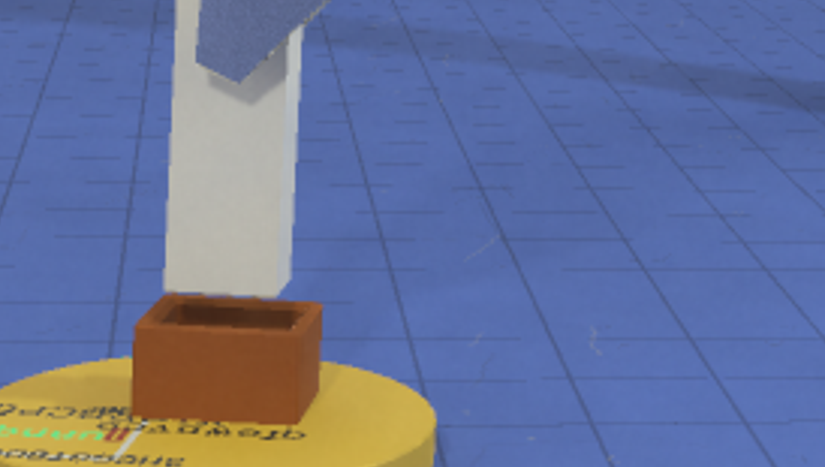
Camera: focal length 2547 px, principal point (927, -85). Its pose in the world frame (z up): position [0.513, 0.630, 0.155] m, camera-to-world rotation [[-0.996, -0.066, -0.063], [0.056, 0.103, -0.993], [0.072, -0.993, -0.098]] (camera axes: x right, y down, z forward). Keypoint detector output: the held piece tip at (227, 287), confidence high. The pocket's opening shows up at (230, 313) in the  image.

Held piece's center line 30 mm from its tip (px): (235, 118)
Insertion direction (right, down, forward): [-0.07, 0.99, 0.10]
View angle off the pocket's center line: 74.9°
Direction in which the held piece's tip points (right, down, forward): [-0.07, 0.99, 0.09]
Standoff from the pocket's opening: 0.44 cm
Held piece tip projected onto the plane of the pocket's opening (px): (226, 312)

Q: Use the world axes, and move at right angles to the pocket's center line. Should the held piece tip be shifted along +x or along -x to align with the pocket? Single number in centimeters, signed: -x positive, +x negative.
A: +0.09

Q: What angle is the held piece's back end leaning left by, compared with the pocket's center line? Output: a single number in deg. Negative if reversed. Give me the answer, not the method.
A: -0.1

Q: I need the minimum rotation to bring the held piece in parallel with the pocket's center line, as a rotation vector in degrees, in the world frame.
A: [0, 0, 0]

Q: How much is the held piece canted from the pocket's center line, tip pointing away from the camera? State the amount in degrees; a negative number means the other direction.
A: -0.3

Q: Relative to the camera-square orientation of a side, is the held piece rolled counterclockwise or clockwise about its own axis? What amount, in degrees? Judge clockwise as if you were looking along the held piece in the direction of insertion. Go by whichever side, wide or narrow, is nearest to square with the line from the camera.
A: Clockwise, 11.4°

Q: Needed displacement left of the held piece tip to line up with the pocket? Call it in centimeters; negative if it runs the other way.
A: -0.07

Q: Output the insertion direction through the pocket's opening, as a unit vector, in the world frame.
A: [0.00, 0.00, -1.00]
